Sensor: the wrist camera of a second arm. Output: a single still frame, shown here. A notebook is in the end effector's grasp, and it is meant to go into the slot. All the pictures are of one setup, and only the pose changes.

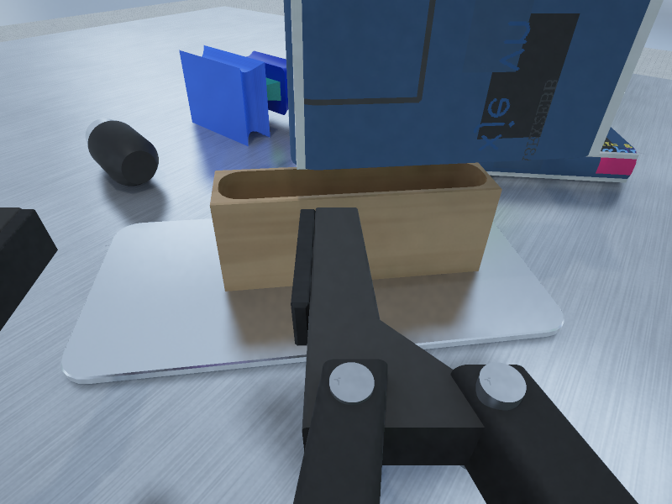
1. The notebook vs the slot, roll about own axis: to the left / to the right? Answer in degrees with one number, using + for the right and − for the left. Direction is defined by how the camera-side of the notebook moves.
0
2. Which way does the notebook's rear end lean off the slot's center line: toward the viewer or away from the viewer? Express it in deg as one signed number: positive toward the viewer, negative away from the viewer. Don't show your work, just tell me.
0
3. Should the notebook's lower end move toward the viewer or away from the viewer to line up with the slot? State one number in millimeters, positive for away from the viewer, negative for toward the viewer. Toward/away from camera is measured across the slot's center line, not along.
6.5

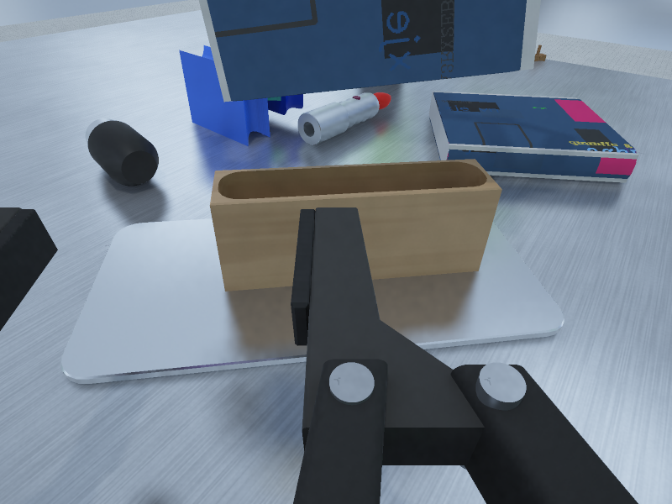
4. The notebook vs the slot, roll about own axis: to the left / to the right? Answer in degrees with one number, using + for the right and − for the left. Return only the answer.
-14
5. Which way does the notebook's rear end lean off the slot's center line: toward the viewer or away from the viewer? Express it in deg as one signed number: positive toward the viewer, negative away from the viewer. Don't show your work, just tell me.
-5
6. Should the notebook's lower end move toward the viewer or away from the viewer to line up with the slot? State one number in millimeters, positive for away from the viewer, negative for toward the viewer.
-4.1

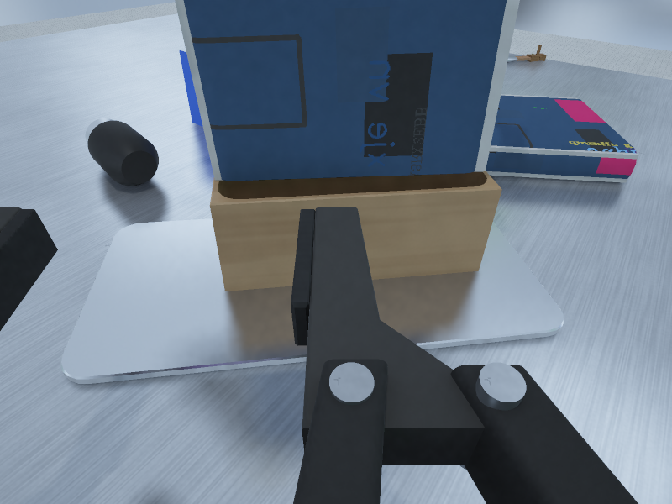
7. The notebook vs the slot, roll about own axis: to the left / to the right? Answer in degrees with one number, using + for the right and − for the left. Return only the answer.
-7
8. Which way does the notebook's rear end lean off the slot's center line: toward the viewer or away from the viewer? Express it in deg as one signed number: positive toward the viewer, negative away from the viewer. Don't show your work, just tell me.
1
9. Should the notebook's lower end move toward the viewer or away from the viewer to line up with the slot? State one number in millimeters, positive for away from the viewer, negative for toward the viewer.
-4.0

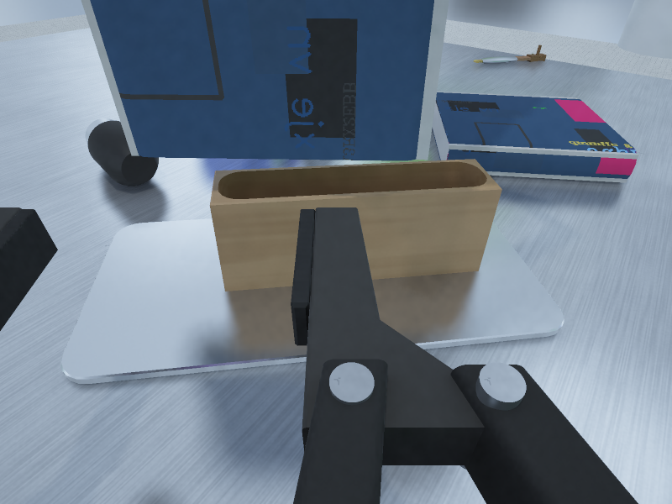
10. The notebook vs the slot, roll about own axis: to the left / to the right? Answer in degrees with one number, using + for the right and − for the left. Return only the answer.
-11
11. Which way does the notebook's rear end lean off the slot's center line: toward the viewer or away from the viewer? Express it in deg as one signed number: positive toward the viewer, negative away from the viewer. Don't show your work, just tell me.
1
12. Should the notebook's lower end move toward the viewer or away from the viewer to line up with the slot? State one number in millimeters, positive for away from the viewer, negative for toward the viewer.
2.6

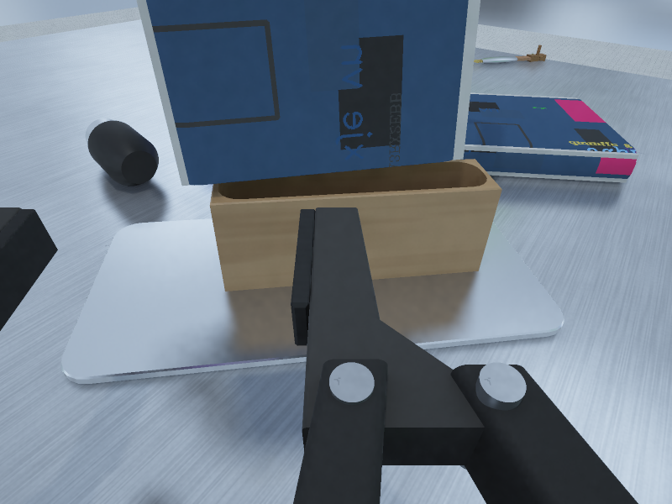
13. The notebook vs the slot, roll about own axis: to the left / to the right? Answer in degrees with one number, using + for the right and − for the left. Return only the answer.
0
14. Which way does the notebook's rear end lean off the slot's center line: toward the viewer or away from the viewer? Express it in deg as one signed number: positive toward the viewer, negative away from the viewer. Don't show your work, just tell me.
-6
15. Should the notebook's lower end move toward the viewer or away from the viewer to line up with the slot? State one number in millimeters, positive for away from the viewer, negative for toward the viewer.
0.8

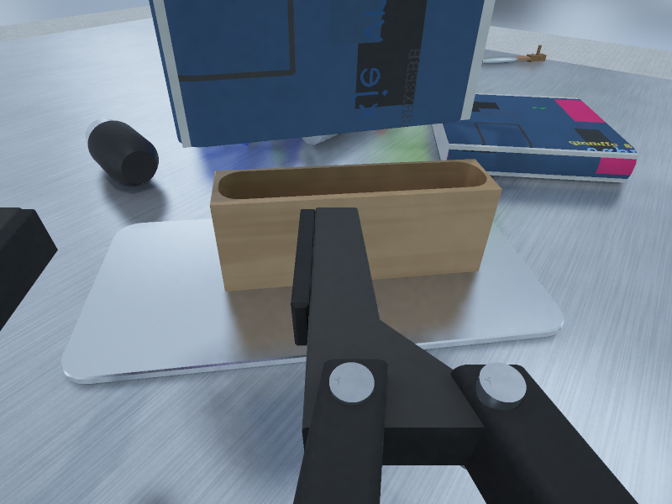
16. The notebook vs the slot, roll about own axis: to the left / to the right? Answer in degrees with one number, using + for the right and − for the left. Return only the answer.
9
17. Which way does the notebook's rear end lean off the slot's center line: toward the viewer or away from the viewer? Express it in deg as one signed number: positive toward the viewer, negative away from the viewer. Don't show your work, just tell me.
0
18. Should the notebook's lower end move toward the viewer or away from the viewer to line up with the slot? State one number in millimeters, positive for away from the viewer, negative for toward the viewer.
0.3

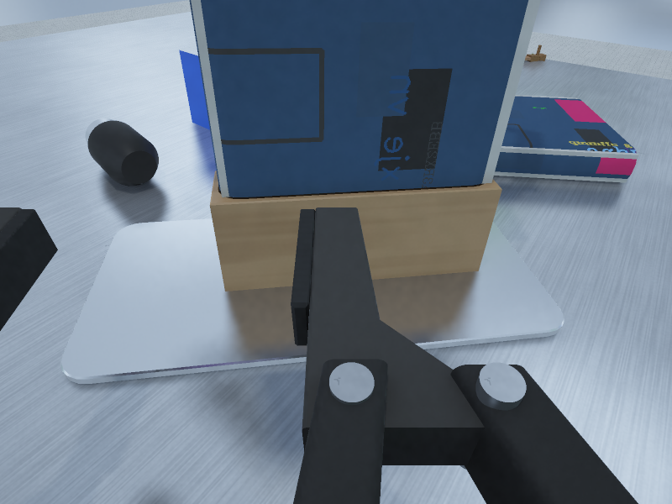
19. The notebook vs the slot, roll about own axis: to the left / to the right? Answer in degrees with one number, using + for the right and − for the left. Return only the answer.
0
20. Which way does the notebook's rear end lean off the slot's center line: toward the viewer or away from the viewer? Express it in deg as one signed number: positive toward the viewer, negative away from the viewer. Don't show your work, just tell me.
0
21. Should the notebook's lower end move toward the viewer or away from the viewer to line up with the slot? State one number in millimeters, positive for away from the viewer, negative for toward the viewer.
0.0
